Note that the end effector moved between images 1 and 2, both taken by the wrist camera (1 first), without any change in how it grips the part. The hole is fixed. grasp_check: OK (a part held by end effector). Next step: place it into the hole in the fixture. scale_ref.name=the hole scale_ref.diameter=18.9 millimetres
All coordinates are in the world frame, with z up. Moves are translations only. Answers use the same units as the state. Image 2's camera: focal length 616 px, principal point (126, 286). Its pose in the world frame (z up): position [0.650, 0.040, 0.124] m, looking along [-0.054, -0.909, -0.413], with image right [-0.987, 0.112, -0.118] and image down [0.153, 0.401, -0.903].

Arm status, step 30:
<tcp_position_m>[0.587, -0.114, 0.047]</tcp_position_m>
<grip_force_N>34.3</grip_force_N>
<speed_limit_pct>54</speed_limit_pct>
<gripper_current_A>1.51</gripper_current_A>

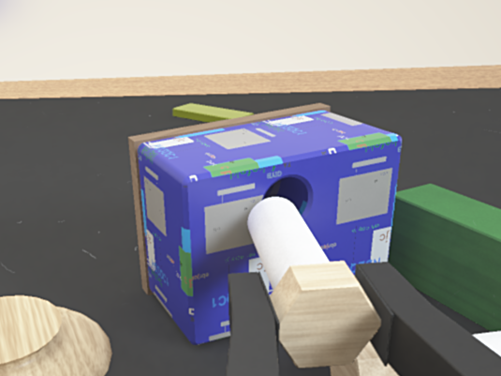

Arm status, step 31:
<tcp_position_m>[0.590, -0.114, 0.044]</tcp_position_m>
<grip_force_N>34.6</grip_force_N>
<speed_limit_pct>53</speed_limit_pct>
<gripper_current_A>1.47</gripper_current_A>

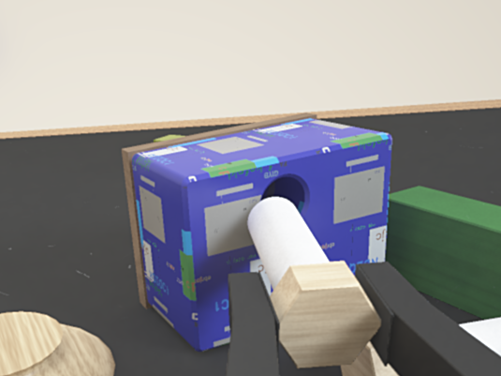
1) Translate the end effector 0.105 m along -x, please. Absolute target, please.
[0.485, -0.114, 0.044]
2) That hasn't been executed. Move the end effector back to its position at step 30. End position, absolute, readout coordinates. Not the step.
[0.587, -0.114, 0.047]
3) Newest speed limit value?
53%
